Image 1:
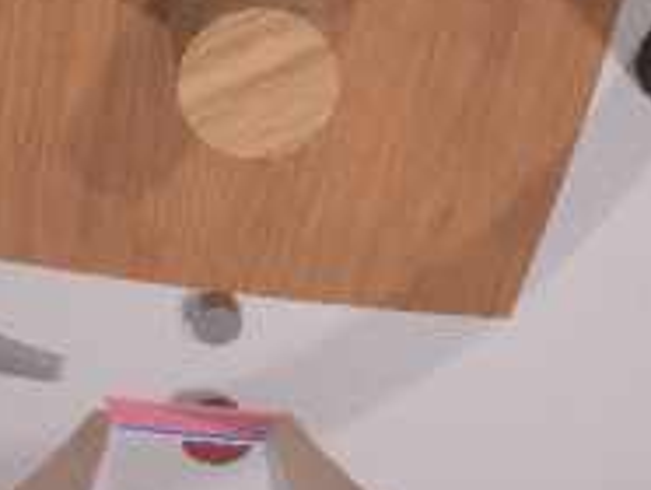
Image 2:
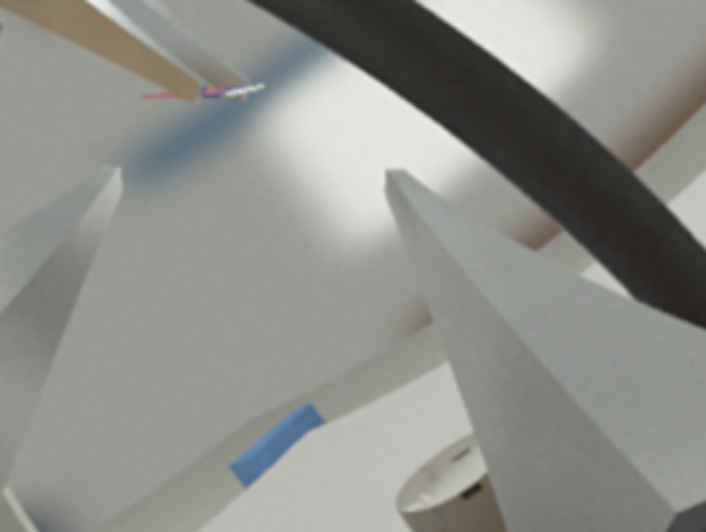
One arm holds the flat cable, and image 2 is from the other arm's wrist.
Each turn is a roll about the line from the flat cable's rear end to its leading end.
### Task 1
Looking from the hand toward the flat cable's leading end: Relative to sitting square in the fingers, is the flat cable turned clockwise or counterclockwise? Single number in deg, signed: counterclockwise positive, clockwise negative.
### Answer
-5

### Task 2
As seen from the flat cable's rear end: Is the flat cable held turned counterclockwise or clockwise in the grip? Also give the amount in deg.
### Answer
clockwise, 5°

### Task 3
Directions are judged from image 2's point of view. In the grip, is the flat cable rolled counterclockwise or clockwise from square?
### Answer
counterclockwise

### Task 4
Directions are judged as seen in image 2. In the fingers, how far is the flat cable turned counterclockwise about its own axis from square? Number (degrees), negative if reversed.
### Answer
5

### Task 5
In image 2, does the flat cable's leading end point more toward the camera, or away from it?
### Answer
toward
